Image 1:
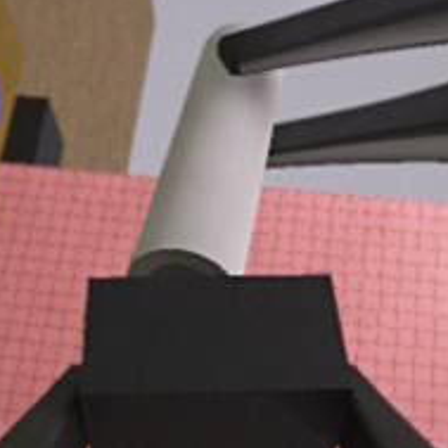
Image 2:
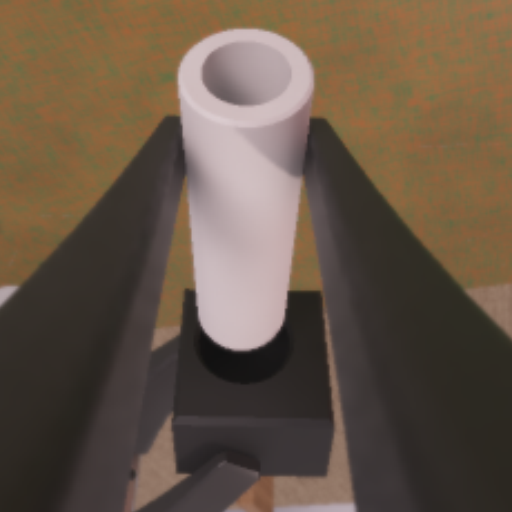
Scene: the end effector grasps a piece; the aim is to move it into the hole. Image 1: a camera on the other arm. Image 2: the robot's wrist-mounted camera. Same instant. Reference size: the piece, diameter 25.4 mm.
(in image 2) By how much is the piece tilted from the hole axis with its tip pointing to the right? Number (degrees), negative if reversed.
0
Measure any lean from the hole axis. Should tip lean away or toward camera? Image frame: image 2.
toward
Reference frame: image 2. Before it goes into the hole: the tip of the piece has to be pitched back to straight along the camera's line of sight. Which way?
Toward the lens
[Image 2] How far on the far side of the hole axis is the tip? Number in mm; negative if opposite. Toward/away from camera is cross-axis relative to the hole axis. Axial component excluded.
1.9
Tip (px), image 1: (181, 292)
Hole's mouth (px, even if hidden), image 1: (191, 336)
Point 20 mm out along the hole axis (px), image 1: (188, 270)
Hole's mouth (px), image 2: (244, 338)
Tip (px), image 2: (241, 307)
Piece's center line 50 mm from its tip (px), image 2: (243, 213)
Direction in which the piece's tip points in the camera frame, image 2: [0.00, 0.64, 0.77]
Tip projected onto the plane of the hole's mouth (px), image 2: (241, 333)
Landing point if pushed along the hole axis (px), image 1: (182, 334)
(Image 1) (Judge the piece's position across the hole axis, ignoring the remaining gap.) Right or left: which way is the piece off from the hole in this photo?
It's off to the left.
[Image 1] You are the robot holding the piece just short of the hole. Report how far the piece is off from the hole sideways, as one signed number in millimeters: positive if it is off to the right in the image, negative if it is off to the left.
-1.9 mm
